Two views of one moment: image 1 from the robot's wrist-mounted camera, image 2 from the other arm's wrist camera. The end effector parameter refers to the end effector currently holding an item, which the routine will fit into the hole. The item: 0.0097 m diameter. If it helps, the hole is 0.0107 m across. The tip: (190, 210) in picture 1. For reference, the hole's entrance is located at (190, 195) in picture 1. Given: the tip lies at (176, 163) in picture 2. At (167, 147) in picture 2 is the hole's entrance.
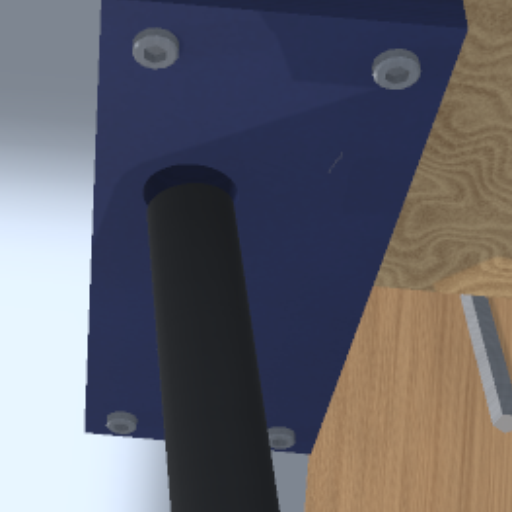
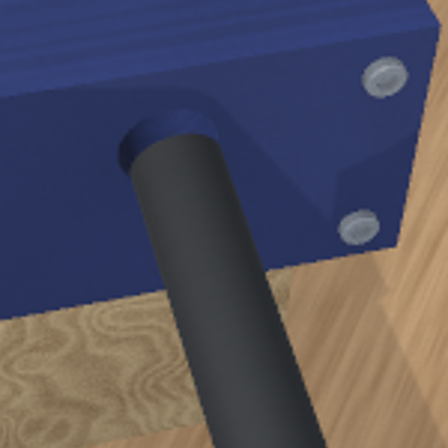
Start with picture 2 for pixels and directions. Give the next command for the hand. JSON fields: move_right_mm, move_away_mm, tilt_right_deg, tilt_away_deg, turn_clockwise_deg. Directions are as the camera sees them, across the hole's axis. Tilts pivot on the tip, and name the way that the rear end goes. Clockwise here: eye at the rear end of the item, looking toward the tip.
{"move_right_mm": -0.2, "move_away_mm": -0.1, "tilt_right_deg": 2, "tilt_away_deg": -7, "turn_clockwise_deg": 0}
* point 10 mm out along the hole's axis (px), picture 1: (186, 269)
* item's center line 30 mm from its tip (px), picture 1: (220, 471)
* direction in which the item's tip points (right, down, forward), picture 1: [-0.05, -0.72, 0.69]
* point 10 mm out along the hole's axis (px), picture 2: (194, 218)
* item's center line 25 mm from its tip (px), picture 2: (246, 377)
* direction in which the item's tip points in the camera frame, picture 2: [-0.23, -0.77, 0.60]
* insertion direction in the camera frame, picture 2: [-0.22, -0.68, 0.69]
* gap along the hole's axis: 0.0024 m
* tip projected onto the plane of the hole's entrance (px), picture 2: (170, 147)
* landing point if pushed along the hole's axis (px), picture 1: (191, 193)
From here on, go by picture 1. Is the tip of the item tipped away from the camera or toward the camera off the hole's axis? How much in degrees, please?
0°
